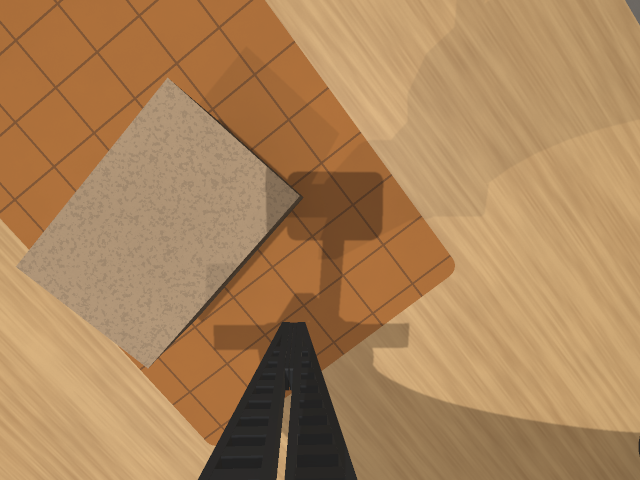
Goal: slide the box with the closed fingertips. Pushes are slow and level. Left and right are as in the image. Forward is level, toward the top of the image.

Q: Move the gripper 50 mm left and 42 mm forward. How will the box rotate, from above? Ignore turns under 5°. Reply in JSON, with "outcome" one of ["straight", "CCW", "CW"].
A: {"outcome": "straight"}

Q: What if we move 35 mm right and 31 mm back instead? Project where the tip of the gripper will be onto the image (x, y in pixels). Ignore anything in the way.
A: (358, 383)

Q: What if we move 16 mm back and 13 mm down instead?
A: (295, 348)

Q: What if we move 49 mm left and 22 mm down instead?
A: (214, 317)

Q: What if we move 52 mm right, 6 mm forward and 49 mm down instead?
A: (373, 291)

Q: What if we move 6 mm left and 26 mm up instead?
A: (277, 355)

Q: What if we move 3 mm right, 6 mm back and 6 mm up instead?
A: (299, 347)

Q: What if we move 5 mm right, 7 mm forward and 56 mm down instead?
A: (305, 288)
